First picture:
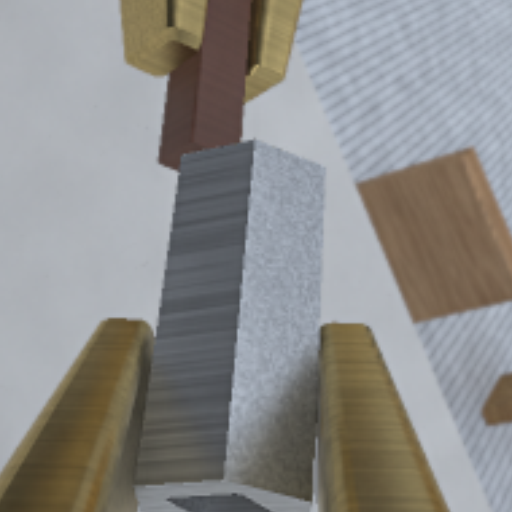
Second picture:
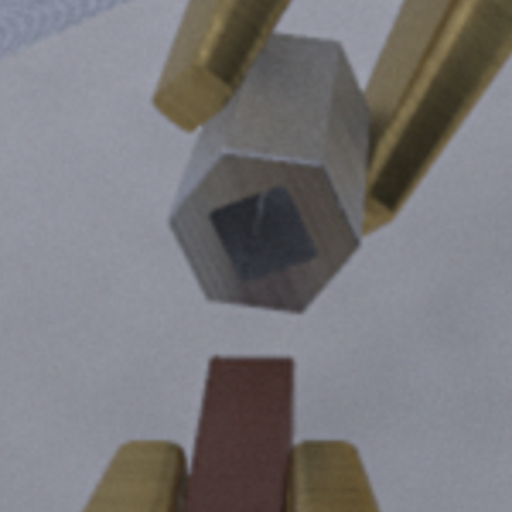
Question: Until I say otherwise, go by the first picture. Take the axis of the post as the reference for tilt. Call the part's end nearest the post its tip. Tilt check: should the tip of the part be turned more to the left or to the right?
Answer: left

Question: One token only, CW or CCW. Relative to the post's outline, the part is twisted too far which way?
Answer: CW

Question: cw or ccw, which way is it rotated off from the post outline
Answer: cw

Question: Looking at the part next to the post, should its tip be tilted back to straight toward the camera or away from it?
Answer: Its tip should be tilted back toward the camera.

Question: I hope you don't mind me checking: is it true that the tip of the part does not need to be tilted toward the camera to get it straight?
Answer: No

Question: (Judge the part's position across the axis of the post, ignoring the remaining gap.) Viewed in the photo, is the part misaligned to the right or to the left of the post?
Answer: Right

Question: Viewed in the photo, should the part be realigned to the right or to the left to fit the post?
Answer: Left

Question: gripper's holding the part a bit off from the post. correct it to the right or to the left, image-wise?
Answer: to the left

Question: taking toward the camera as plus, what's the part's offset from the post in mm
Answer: +12.8 mm

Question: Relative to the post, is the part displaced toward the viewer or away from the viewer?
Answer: Toward the viewer
